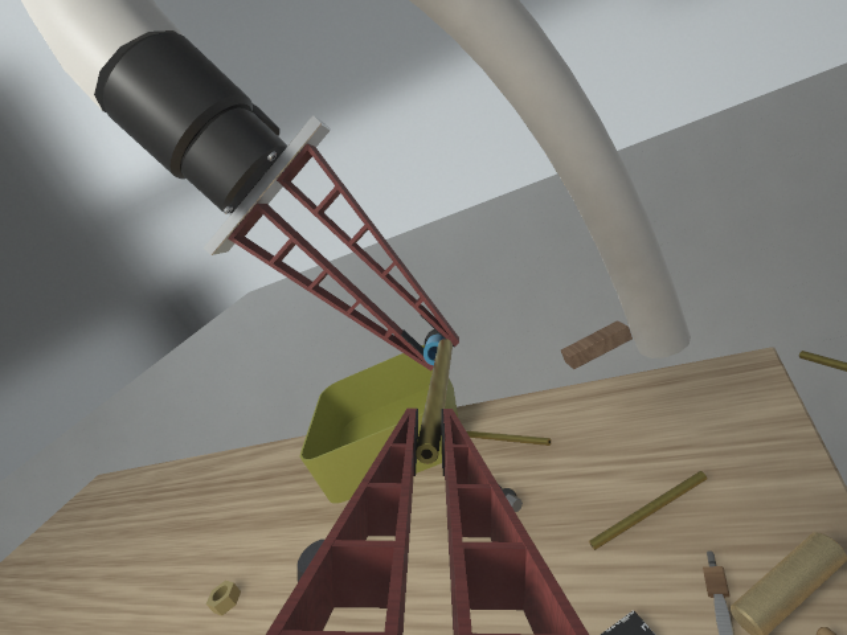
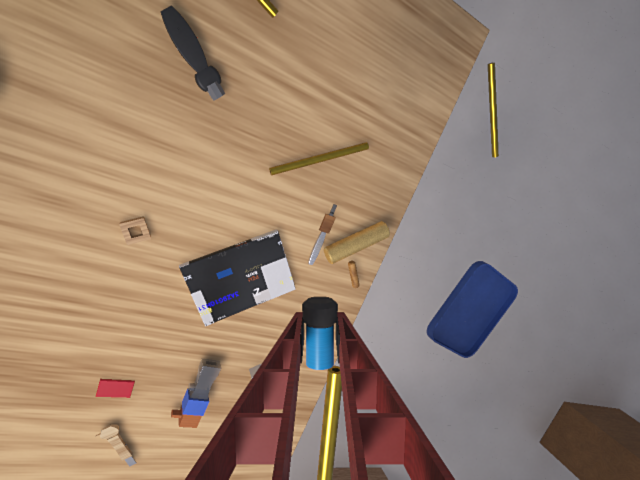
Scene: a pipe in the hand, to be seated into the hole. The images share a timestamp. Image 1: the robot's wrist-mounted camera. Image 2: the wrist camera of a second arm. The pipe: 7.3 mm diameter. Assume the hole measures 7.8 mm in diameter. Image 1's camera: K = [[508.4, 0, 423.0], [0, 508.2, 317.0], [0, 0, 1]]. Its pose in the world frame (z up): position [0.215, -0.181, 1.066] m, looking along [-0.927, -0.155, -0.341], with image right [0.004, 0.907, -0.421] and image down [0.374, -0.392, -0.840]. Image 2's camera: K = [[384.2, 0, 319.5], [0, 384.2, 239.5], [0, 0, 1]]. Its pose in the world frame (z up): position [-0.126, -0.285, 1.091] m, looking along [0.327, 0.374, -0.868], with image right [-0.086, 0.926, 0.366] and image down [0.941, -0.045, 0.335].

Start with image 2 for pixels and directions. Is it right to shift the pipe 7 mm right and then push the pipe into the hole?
Not yet. That move goes the wrong way. Tilt the pipe's tail end 5.1 degrees right and 4.1 degrees closer to the camera, pivoting on its tip. Move the pipe 7 mm left. Then slide it straight in.

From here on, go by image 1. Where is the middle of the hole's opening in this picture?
[435, 353]

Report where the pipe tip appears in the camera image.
[445, 345]

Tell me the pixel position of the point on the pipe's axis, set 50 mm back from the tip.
[438, 387]

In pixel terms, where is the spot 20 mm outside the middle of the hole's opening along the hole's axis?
[432, 364]

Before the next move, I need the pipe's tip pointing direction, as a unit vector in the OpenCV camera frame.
[0.10, -0.28, 0.95]

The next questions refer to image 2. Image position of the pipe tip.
[335, 369]

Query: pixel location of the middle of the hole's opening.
[320, 363]

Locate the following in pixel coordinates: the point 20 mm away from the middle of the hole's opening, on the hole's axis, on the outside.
[320, 405]

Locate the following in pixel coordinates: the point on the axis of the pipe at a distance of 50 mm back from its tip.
[325, 465]

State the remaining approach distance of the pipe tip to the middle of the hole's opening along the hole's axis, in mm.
3 mm

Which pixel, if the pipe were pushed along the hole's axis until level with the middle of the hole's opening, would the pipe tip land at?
[335, 363]

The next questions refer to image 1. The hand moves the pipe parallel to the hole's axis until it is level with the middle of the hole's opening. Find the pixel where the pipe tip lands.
[445, 344]

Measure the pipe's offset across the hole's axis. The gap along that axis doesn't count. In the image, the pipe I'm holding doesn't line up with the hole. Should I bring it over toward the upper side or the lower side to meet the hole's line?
lower
